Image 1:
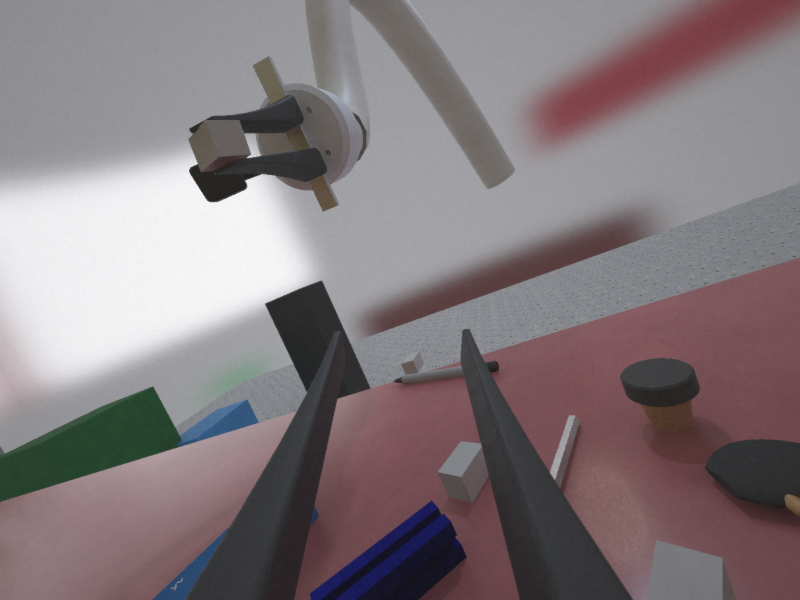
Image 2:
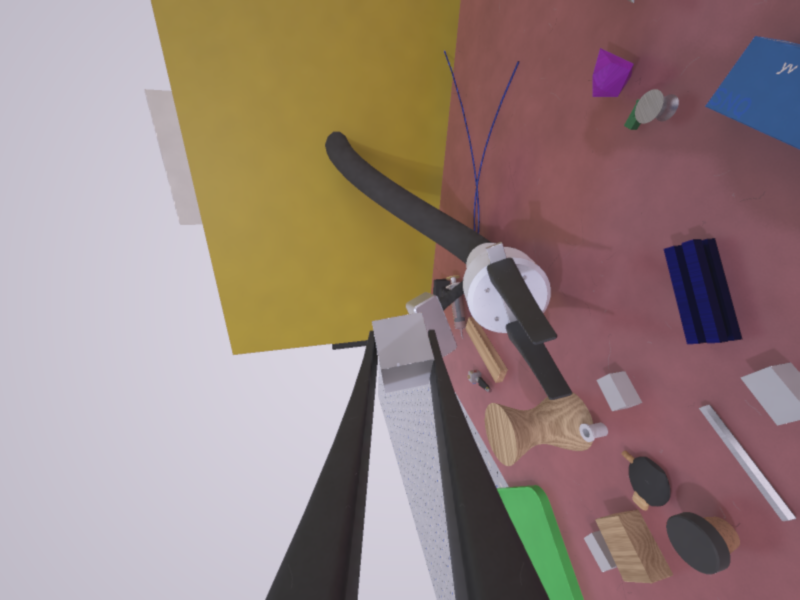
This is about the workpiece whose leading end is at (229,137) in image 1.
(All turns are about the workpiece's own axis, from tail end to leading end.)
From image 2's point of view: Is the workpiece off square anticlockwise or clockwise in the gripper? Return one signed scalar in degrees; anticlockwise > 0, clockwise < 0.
+10.8
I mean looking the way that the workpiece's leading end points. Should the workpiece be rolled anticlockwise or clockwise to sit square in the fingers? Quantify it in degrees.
Clockwise, 10.8 degrees
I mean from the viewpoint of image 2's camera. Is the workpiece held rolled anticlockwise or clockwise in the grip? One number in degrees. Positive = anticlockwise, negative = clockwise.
+10.8
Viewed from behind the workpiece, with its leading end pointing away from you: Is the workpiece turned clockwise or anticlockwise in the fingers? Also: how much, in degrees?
Anticlockwise, 10.8 degrees
